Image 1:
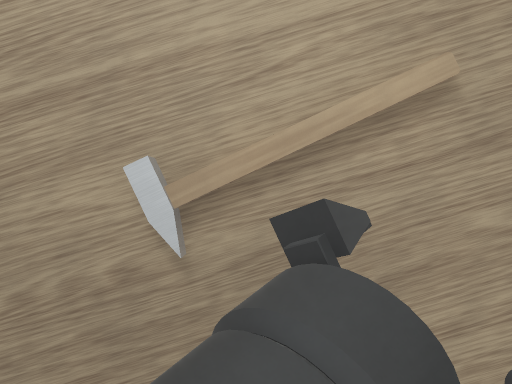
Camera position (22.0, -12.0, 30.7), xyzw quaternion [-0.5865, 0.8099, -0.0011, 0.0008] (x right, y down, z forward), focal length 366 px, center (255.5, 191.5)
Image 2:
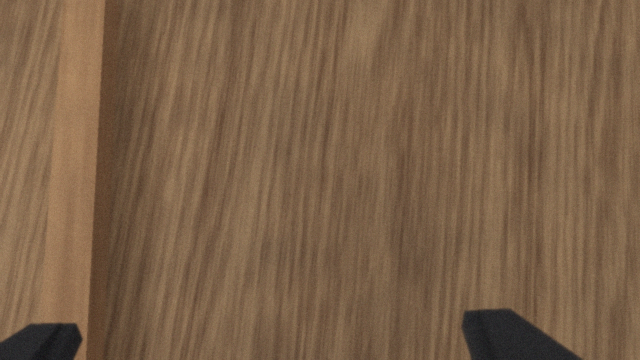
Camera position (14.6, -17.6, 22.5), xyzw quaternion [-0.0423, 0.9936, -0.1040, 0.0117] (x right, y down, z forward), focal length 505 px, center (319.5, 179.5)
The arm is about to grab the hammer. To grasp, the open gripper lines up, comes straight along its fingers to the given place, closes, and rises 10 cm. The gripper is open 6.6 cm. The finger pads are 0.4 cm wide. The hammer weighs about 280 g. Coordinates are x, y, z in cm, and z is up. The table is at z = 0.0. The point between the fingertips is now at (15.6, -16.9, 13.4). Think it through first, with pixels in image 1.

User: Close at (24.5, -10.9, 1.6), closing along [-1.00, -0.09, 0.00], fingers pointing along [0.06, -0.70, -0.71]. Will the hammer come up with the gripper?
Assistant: Open fingertips: (217, 129) and (250, 205)
Their height above the table: 1.6 cm
Way in: clear.
The fingers overlap it by 0.2 cm from their tips.
Width at the pads: 1.8 cm
Once gripped, the pads press on it head-on.
Weight: about 280 g
Center of mass: (183, 188)
The pads can hold that.
Answer: Yes
